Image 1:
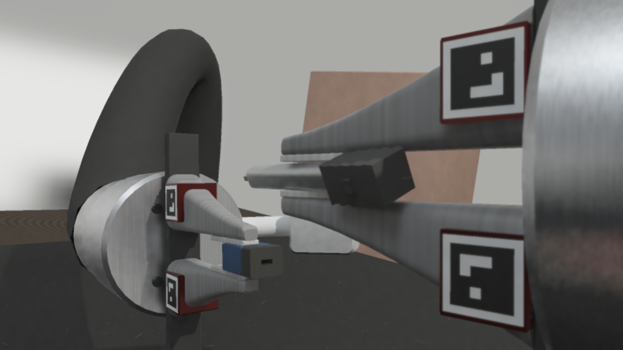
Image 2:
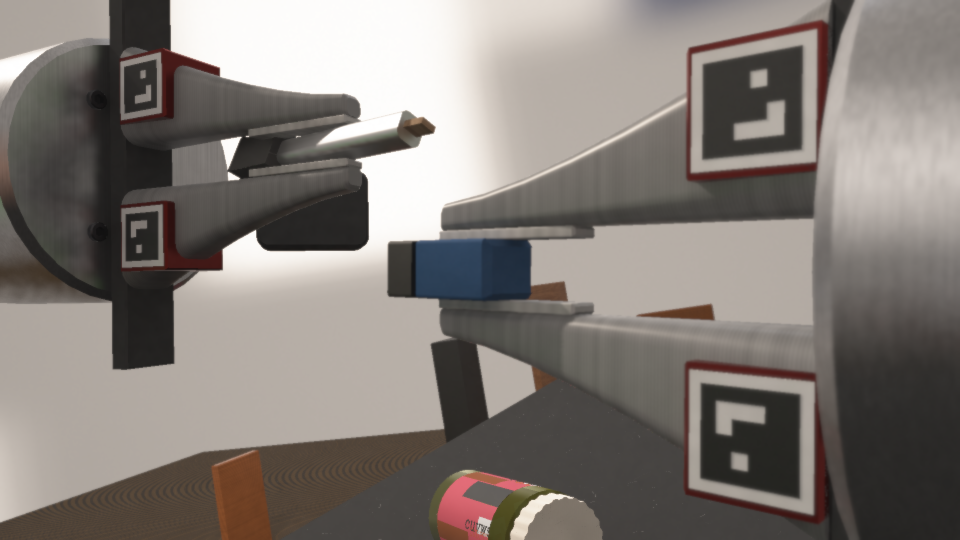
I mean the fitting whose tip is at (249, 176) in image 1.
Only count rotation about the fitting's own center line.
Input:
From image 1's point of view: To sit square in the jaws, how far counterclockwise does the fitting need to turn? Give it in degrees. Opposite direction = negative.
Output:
-23.0
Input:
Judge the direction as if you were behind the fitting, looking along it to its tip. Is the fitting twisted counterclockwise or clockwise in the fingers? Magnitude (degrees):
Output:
Counterclockwise, 23.0 degrees
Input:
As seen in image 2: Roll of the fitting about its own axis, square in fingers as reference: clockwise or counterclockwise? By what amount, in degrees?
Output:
Clockwise, 23.0 degrees
